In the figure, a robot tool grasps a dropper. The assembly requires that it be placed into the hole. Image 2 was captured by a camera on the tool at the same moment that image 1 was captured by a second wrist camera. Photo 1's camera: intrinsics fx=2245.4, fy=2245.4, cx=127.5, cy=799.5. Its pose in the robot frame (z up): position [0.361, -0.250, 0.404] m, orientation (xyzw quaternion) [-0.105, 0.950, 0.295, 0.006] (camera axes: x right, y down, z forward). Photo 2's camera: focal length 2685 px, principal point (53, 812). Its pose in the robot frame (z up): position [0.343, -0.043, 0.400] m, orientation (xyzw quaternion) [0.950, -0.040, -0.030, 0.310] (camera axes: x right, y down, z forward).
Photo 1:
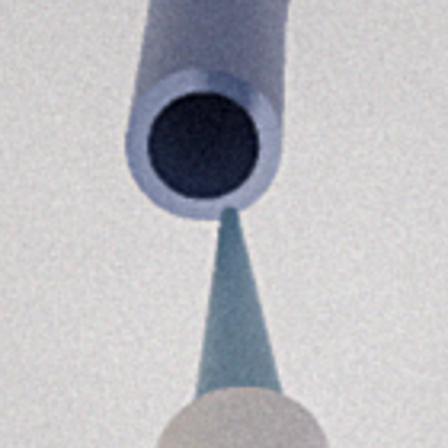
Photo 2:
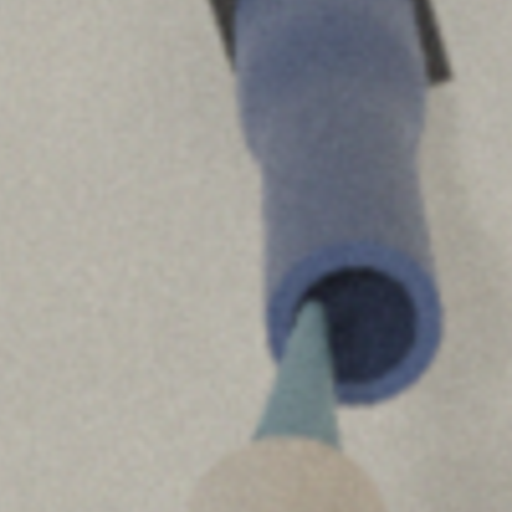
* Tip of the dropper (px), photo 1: (229, 215)
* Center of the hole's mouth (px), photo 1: (203, 146)
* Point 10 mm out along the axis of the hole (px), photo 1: (199, 181)
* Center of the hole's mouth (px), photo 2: (354, 326)
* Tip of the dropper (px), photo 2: (311, 313)
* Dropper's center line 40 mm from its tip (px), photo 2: (292, 473)
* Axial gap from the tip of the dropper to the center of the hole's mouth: 7.0 mm
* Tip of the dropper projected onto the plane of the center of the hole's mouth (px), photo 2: (310, 287)
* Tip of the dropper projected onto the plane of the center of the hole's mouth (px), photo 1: (231, 190)
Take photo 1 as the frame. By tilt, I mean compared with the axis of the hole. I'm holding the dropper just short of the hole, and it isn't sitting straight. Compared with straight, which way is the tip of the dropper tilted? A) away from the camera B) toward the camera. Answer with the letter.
B
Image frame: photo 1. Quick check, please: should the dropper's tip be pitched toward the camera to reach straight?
No
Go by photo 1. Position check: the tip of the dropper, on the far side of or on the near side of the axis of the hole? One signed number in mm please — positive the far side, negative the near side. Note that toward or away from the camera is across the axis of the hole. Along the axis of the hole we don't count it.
5.0
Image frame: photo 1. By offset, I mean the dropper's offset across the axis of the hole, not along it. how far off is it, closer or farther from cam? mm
farther, 5.0 mm
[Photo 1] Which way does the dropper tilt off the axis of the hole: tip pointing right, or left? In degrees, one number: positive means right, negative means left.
-3.4
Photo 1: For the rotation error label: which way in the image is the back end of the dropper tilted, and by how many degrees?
Right, 3.4°
